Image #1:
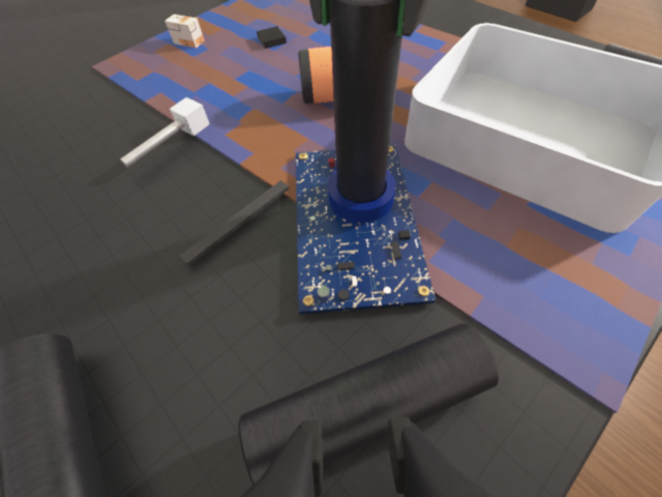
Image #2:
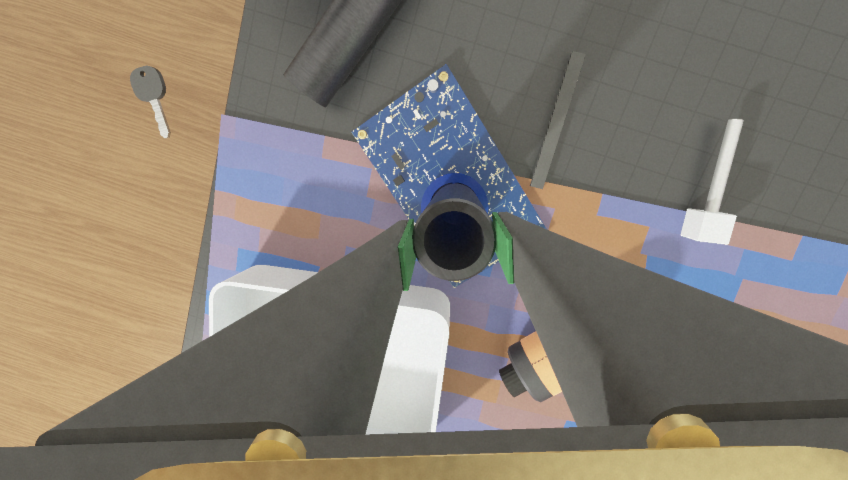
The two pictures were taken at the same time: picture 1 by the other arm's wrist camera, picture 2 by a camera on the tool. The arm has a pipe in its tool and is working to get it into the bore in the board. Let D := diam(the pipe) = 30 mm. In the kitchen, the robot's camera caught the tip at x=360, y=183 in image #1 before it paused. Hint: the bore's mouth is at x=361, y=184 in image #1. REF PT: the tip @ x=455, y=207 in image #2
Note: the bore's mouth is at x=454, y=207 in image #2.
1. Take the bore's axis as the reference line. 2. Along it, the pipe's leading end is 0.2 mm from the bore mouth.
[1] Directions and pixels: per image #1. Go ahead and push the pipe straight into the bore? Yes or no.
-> Yes. It's lined up and straight, so push it straight in.
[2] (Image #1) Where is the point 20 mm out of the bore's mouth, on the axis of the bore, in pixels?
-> x=362, y=159
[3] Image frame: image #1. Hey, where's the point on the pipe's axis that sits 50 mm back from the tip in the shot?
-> x=363, y=114
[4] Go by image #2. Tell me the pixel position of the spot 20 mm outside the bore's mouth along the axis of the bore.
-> x=454, y=211
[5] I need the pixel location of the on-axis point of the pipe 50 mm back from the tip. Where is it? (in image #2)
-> x=454, y=218
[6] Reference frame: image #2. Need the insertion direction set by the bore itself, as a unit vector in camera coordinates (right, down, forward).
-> [0.09, -0.20, 0.98]
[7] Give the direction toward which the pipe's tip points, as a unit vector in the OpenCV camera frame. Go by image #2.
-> [0.09, -0.20, 0.98]
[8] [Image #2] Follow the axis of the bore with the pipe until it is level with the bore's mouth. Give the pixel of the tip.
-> x=455, y=207
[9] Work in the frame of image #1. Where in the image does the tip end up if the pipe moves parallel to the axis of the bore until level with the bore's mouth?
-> x=360, y=183
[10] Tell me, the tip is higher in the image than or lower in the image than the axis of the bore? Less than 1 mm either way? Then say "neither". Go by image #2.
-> neither
